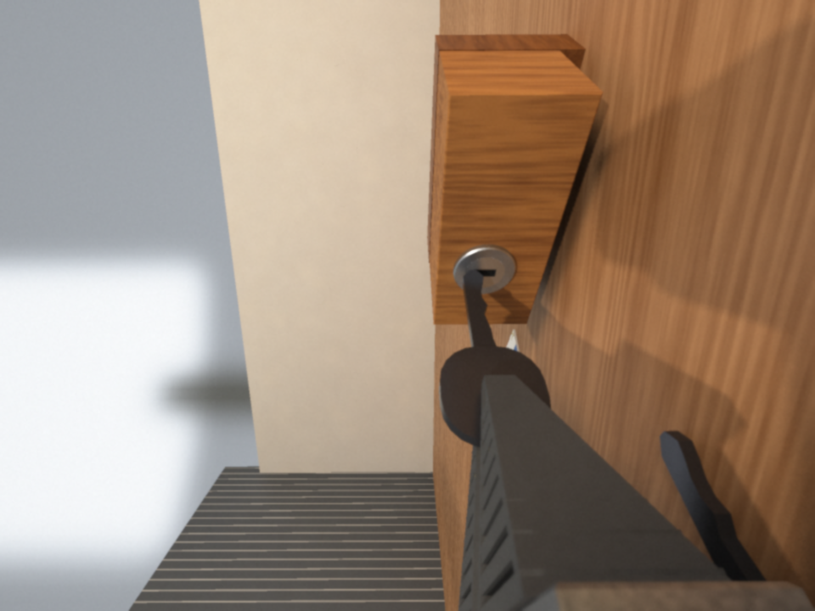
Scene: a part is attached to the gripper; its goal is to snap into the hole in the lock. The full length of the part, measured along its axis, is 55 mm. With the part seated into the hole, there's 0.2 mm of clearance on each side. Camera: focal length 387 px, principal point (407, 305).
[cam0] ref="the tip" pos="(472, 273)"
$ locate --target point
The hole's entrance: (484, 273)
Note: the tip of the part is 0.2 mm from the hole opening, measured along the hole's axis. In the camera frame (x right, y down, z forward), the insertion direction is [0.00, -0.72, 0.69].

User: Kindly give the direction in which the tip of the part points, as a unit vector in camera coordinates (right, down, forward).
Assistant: [0.00, -0.73, 0.68]
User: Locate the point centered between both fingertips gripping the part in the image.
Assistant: (494, 393)
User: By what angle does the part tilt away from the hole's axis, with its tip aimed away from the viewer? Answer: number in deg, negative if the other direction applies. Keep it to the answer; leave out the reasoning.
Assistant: -1
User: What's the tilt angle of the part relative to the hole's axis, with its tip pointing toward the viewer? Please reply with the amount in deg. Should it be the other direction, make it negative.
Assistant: 1
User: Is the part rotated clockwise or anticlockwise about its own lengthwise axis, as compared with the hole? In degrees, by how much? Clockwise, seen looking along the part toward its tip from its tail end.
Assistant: 0 degrees
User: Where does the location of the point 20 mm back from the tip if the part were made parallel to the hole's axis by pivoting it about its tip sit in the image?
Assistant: (480, 320)
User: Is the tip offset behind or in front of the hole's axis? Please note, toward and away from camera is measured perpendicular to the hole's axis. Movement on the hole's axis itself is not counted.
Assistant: in front
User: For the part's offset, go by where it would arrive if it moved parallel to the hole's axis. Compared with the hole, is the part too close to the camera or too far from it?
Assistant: Too close
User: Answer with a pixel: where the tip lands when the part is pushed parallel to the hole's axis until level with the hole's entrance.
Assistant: (472, 272)
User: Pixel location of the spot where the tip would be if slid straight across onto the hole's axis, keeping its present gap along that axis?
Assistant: (484, 273)
